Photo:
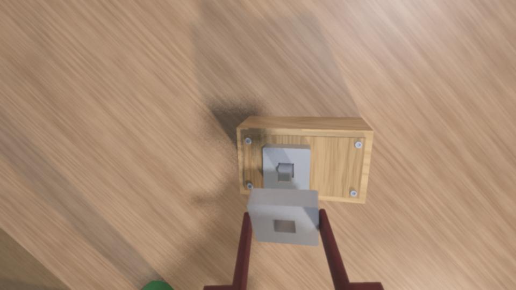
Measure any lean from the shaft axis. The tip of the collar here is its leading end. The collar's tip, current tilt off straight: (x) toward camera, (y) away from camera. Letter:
x

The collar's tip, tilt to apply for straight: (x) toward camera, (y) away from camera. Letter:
y

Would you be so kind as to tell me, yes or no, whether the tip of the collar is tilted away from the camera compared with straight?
No

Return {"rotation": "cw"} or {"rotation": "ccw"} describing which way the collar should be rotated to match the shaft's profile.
{"rotation": "cw"}

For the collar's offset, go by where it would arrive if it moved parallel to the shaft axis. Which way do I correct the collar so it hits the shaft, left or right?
left

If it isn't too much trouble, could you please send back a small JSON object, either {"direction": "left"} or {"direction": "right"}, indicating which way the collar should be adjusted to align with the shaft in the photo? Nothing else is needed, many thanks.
{"direction": "left"}

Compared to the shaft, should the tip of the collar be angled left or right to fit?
Right.
